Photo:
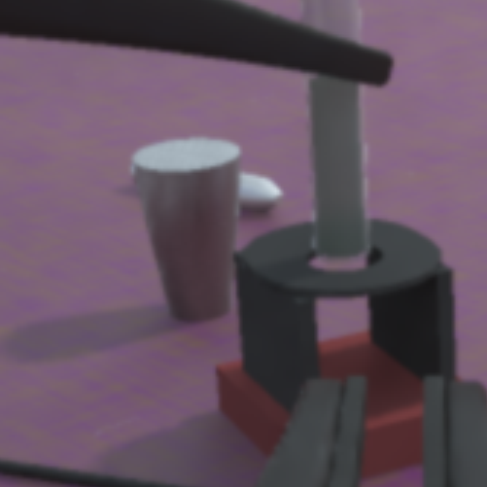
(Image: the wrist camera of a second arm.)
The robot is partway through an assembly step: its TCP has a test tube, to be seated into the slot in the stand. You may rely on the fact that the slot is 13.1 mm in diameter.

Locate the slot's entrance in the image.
[344, 256]
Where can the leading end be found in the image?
[342, 255]
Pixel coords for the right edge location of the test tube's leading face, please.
[367, 254]
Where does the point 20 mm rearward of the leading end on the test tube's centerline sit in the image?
[336, 141]
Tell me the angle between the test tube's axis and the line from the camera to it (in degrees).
69
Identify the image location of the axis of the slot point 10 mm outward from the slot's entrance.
[341, 199]
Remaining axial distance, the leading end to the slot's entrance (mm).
0.2 mm
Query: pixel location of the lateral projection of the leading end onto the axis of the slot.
[344, 255]
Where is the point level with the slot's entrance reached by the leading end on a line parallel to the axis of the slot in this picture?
[342, 256]
